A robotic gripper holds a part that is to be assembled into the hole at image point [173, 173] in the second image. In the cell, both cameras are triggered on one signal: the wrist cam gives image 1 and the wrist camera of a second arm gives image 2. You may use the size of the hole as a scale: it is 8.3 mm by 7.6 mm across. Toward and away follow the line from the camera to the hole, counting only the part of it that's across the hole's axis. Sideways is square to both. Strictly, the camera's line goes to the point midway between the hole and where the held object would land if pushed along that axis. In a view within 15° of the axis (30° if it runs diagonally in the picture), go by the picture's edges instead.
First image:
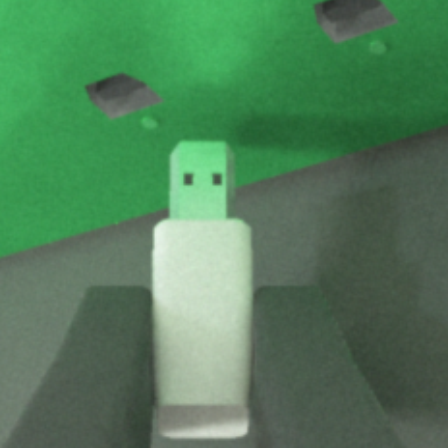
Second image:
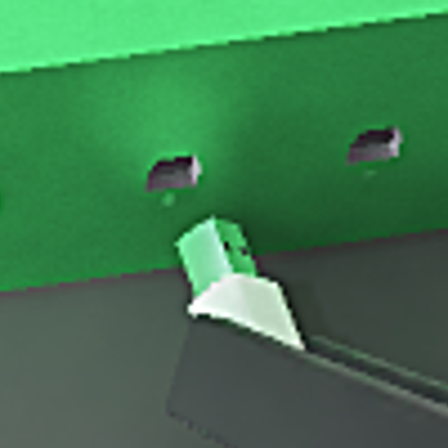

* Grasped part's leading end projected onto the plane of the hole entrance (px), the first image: [204, 124]
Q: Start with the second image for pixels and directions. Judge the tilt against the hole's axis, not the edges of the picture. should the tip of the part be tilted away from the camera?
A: yes
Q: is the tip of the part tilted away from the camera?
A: no
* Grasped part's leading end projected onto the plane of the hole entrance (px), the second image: [201, 210]
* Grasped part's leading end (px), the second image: [209, 233]
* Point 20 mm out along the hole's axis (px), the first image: [106, 232]
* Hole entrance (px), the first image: [120, 94]
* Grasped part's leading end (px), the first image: [202, 156]
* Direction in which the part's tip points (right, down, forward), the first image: [0.00, -0.83, 0.55]
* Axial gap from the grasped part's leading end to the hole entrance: 4.9 mm
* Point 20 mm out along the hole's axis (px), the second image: [208, 273]
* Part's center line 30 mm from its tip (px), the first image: [202, 376]
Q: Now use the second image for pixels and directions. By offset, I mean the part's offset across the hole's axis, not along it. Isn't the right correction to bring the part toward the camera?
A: Yes
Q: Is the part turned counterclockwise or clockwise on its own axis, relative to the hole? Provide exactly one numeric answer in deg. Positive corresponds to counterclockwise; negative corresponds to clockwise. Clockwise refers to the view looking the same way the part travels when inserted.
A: -33
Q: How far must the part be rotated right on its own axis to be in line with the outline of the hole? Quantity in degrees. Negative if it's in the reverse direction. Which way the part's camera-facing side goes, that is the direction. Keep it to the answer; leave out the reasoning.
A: -33
